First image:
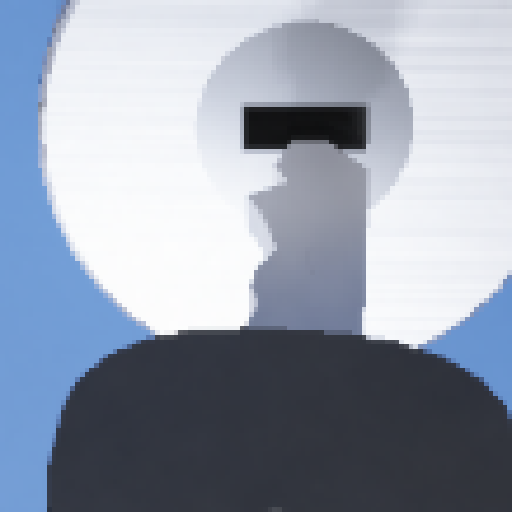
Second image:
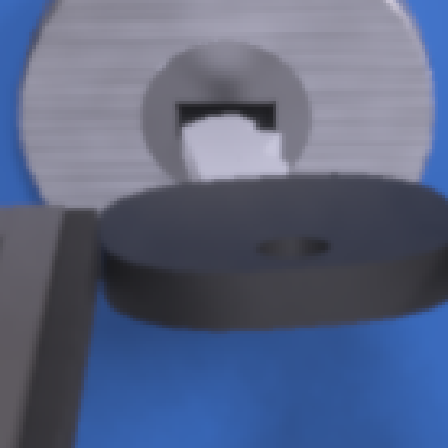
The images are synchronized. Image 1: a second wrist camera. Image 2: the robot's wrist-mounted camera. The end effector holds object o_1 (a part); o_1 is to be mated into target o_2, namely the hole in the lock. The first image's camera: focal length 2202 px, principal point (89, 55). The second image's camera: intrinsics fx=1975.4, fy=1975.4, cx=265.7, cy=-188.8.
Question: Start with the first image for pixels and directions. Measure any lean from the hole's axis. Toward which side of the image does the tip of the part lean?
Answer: Right
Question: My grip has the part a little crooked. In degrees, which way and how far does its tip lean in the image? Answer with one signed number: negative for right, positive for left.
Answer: -7.3°
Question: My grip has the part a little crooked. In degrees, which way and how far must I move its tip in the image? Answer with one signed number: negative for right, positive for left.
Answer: 7.3°
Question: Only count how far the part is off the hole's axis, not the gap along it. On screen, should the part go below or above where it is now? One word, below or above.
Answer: above
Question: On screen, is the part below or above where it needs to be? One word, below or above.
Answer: below
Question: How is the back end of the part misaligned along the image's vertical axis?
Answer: Tilted down
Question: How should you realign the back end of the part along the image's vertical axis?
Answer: Tilt it up
